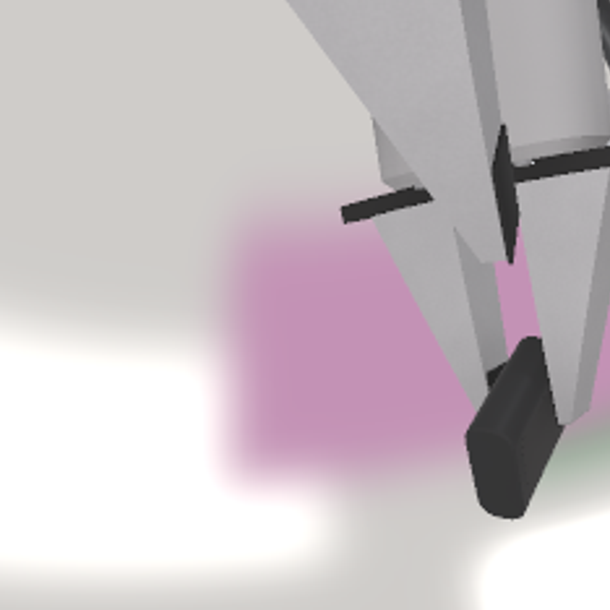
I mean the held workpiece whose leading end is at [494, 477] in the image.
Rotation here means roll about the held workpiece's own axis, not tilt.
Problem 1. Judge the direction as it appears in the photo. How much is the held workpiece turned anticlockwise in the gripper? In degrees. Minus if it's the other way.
-16.6
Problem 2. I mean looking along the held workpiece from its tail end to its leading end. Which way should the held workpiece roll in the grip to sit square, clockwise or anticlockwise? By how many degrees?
16.6° clockwise
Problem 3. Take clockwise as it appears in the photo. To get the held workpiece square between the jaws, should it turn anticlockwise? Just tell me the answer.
Yes
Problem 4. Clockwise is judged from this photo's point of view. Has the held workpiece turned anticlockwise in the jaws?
No
